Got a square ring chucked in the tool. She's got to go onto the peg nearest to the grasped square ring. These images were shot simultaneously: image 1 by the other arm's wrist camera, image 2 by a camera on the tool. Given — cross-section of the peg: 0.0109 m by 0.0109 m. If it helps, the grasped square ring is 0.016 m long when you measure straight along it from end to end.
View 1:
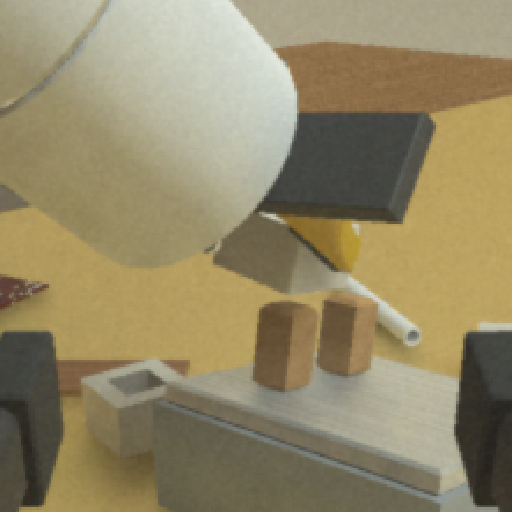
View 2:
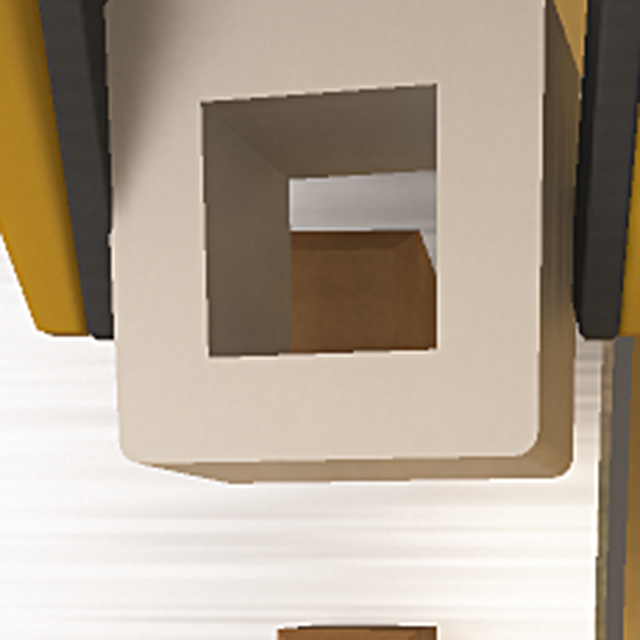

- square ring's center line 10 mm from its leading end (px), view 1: [287, 238]
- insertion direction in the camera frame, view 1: [-0.10, 0.97, 0.21]
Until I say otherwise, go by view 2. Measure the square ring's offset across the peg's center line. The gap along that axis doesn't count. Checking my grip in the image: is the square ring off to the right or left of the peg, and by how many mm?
Right, 4.2 mm
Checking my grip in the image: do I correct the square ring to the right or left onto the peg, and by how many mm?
Left, 4.2 mm
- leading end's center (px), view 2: [388, 284]
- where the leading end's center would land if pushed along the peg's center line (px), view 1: [276, 301]
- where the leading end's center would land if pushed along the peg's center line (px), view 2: [399, 303]
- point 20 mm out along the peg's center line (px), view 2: [293, 241]
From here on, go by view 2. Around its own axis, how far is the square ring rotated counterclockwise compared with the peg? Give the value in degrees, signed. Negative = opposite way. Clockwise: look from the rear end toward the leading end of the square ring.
0
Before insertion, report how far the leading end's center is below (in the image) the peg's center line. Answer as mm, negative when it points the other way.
-0.1
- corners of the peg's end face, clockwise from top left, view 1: [269, 302], [287, 300], [310, 306], [292, 308]
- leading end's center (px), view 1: [279, 275]
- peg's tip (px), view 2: [341, 306]
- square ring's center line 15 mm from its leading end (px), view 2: [325, 231]
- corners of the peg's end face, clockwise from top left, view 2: [288, 250], [394, 249], [394, 362], [290, 363]
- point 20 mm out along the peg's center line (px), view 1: [298, 226]
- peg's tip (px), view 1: [289, 304]
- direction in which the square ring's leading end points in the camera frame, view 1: [-0.21, 0.94, 0.28]
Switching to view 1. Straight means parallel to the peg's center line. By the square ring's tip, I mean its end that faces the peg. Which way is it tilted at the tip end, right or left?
left
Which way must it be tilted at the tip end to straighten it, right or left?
right
